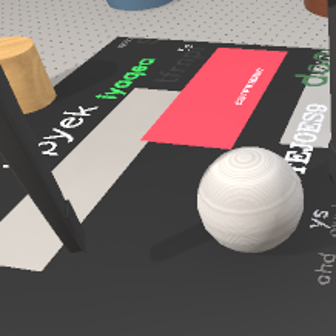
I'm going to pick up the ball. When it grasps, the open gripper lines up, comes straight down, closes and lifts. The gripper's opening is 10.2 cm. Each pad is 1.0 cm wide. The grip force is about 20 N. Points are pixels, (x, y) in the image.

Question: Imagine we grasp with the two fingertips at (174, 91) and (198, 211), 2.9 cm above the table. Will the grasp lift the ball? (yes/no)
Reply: no
